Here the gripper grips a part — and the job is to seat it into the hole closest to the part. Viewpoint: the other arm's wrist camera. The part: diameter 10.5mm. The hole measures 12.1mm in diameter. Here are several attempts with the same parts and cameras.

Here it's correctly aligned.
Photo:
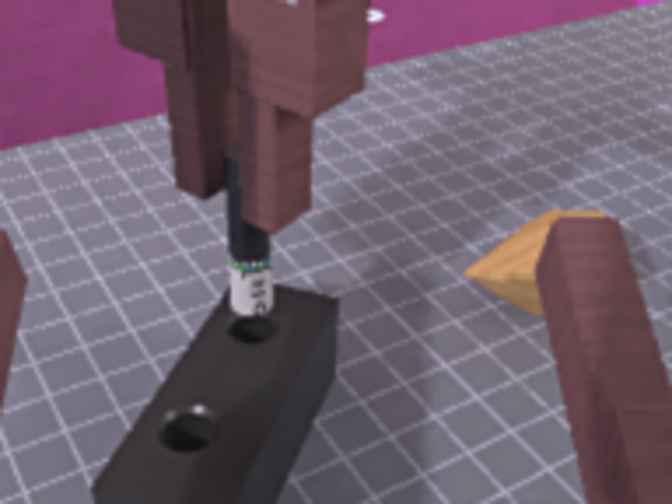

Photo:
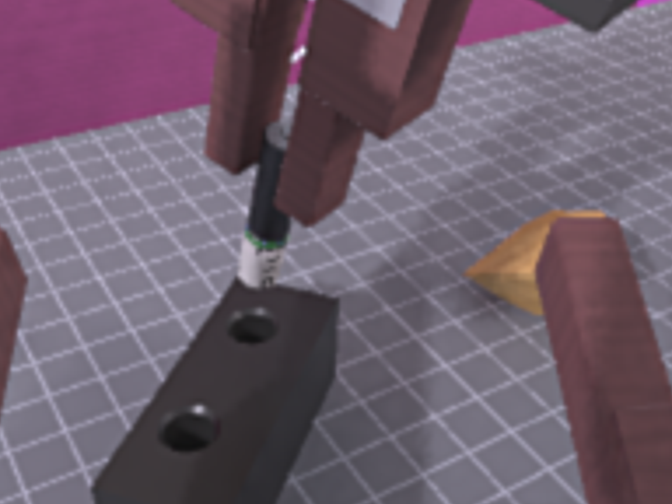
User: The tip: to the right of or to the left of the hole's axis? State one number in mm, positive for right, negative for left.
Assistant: 1.9
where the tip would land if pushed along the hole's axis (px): (259, 323)

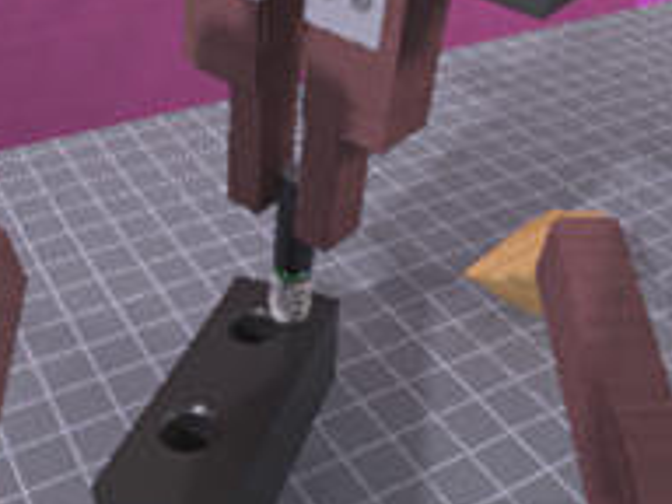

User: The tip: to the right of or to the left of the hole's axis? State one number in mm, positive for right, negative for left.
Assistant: 9.6
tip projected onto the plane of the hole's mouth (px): (289, 312)
